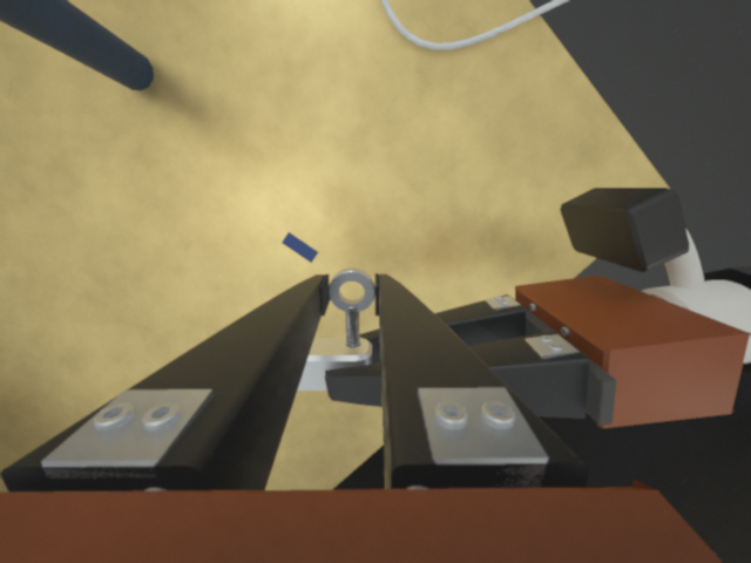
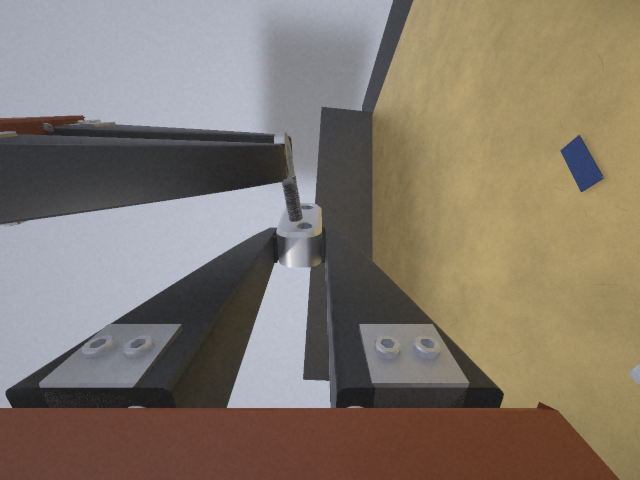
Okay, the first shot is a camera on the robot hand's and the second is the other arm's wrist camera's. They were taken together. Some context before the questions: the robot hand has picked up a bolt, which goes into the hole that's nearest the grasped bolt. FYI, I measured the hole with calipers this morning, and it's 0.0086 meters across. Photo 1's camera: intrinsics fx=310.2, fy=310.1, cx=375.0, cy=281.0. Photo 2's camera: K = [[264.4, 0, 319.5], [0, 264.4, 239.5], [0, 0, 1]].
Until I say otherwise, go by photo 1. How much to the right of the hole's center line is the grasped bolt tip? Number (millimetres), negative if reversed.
0

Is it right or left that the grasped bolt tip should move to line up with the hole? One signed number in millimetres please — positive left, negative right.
0

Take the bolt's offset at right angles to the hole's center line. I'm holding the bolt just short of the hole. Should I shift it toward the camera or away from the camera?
I should shift it away from the camera.

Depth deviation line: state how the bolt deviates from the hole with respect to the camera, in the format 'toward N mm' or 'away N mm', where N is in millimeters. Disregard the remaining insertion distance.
toward 5 mm

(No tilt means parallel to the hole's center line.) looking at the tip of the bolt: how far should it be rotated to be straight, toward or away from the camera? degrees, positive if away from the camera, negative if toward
-7.3°

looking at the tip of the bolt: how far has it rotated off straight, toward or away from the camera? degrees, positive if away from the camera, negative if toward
+7.3°
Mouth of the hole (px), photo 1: (353, 343)
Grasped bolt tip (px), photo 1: (353, 341)
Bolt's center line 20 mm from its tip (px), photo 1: (352, 311)
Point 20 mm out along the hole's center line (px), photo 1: (352, 312)
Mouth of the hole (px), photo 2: (304, 225)
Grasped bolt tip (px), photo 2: (296, 219)
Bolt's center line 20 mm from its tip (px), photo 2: (289, 183)
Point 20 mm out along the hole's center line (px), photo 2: (303, 190)
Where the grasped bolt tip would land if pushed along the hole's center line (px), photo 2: (296, 225)
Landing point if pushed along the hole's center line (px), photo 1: (353, 347)
